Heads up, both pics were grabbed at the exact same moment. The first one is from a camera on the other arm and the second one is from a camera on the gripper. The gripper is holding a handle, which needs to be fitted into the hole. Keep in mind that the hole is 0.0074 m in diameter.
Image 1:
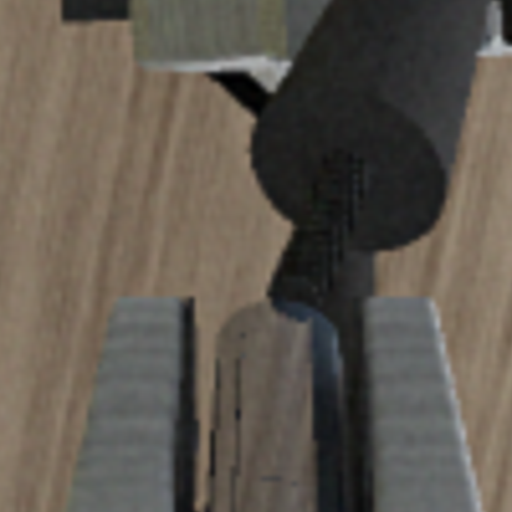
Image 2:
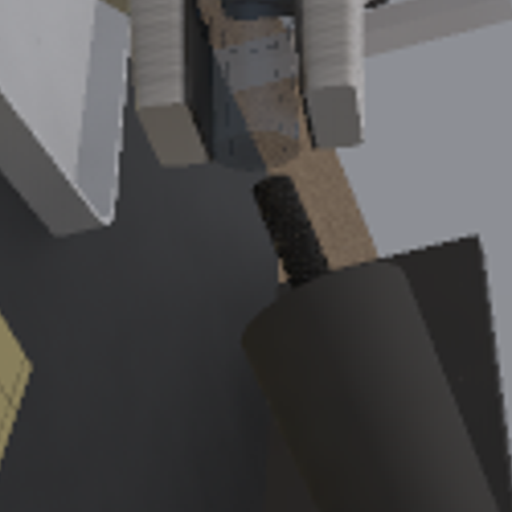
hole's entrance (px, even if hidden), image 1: (277, 345)
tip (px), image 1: (293, 300)
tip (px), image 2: (271, 184)
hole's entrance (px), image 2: (256, 151)
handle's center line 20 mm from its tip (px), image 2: (324, 310)
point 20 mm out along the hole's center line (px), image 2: (265, 286)
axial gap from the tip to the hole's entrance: 5 mm
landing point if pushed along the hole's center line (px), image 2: (269, 153)
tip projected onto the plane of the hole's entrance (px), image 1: (293, 337)
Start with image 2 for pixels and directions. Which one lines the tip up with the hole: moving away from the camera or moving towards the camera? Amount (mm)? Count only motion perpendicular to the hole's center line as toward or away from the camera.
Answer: 1 mm towards
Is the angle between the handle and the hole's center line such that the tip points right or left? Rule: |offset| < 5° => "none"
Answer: left
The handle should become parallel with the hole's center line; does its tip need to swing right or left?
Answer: right
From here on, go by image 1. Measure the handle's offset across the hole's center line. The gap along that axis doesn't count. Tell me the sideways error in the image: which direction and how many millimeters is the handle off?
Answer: Right, 2 mm
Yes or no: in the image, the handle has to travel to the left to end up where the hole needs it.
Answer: Yes
